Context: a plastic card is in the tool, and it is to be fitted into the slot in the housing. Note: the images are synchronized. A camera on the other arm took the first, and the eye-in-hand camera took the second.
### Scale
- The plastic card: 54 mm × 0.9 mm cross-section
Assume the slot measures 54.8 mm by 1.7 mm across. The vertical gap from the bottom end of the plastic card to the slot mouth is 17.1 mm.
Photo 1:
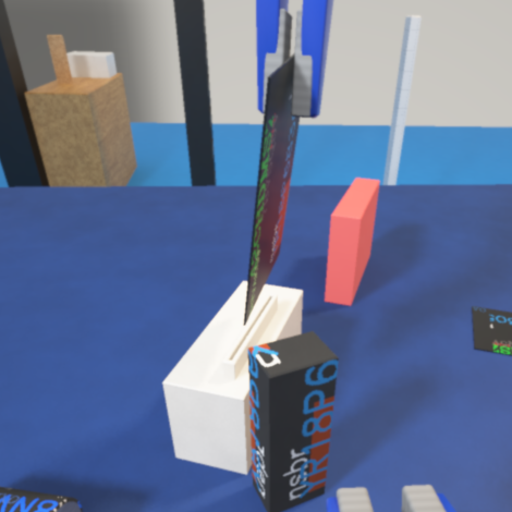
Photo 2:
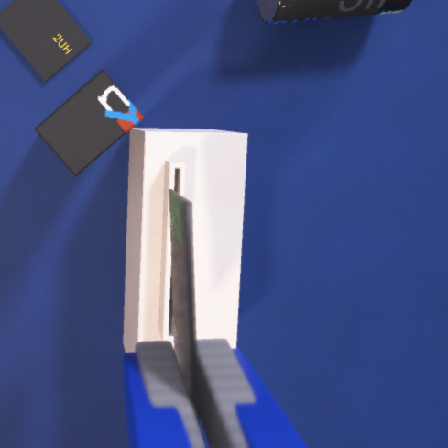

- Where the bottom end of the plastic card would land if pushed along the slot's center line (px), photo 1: x=263, y=320

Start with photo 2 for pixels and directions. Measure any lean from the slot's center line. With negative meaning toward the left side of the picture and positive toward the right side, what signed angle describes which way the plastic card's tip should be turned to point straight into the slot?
-8.9°

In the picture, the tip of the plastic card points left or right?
right
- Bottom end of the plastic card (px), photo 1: x=263, y=286
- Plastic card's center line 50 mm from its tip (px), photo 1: x=277, y=172
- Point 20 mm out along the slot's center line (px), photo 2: x=187, y=272
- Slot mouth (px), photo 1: x=253, y=323
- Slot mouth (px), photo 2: x=174, y=254
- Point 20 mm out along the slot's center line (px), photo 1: x=252, y=283
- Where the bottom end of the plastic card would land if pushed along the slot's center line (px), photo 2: x=163, y=266

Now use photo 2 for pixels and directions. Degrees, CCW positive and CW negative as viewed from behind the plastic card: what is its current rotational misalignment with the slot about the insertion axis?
3.4°
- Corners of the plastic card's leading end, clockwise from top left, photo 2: x=169, y=194, x=172, y=194, x=177, y=372, x=174, y=372

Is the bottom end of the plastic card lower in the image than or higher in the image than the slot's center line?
Lower

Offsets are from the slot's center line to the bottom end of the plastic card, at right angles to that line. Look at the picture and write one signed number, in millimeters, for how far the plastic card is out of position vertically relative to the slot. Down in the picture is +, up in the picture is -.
+4 mm

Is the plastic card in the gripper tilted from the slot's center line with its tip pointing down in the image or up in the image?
Down

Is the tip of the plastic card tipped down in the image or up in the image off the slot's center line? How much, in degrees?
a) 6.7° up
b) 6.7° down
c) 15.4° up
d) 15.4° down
b
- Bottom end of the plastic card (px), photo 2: x=173, y=282
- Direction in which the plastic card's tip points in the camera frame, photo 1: [-0.16, 0.71, 0.69]

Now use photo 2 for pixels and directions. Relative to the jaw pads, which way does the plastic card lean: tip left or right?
Right
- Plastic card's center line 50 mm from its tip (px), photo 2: x=182, y=330
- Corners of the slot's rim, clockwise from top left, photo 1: x=269, y=295, x=273, y=295, x=232, y=359, x=228, y=358

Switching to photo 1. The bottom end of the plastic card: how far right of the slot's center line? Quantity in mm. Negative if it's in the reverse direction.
5
